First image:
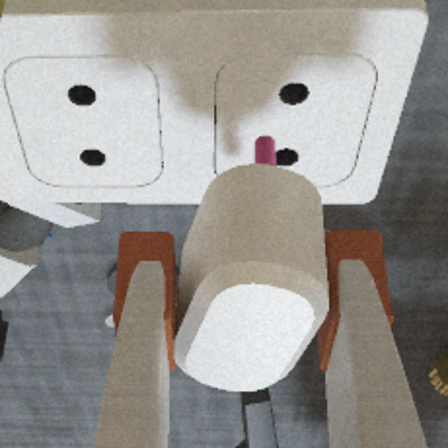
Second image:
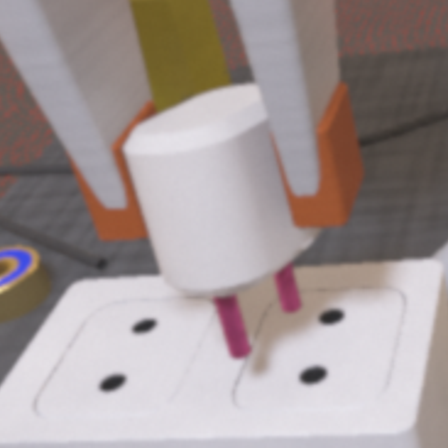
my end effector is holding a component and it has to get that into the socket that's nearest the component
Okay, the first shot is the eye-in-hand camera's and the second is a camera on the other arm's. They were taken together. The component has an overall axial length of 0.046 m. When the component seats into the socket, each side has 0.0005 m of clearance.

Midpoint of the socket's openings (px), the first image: (289,127)
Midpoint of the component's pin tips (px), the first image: (249,176)
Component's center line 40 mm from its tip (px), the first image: (247,316)
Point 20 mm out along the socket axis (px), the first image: (293,200)
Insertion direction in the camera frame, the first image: [0.06, -0.86, 0.51]
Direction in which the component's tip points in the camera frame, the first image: [0.10, -0.75, 0.65]
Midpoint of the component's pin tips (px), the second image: (267,331)
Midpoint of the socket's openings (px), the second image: (322,344)
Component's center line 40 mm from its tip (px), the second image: (217,139)
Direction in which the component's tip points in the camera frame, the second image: [0.17, 0.90, 0.41]
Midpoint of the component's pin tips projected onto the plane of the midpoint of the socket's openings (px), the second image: (278,365)
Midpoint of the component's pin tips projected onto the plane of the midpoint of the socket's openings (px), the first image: (249,146)
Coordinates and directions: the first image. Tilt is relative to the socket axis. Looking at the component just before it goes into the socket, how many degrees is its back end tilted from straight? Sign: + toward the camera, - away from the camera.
+10°
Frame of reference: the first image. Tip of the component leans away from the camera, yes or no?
Yes
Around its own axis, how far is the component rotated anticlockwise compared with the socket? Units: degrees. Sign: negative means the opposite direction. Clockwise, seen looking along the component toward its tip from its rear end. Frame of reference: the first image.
-16
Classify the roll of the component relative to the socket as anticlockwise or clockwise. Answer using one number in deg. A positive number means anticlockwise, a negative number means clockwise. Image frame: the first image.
-16
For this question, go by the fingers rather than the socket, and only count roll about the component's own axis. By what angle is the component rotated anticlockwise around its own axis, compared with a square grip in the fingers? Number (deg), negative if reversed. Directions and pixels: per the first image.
-17
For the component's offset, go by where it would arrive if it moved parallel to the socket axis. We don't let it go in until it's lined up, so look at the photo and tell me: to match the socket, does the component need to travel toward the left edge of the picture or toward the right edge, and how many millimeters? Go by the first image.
Toward the right edge, 8.8 mm
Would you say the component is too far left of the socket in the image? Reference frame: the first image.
Yes
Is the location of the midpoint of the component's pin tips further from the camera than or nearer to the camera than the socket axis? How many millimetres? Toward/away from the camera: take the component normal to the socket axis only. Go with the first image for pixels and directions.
Further, 5.1 mm
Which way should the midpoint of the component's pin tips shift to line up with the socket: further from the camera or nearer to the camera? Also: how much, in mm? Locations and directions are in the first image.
Nearer, 5.1 mm
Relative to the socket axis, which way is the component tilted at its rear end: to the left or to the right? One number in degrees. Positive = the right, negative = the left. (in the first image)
-1
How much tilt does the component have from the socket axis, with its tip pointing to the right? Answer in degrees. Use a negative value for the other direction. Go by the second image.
-2
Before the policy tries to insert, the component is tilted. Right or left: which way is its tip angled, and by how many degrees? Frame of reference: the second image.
Left, 2 degrees
